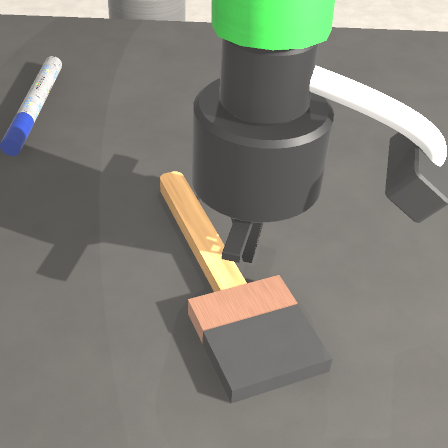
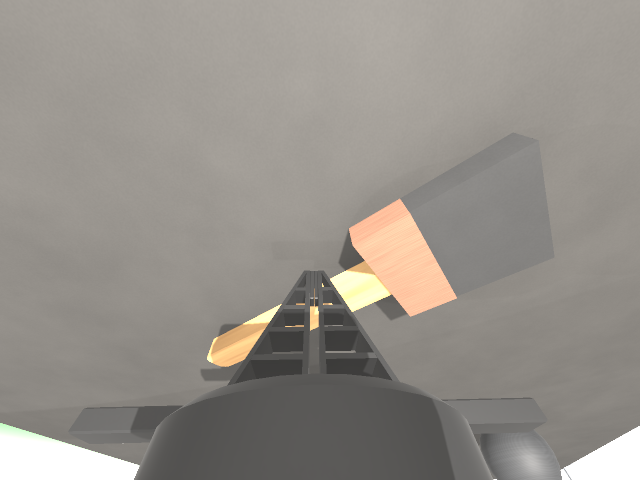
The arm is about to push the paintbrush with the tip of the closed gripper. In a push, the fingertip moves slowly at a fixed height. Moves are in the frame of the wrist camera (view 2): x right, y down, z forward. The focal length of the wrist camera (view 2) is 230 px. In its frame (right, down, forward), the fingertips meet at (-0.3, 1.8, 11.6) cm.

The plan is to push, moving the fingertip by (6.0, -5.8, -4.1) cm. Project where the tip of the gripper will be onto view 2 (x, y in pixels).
(493, 115)

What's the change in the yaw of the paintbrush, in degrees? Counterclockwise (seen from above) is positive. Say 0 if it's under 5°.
-38

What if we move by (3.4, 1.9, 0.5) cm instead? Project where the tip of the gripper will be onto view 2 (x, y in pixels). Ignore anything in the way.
(378, 308)
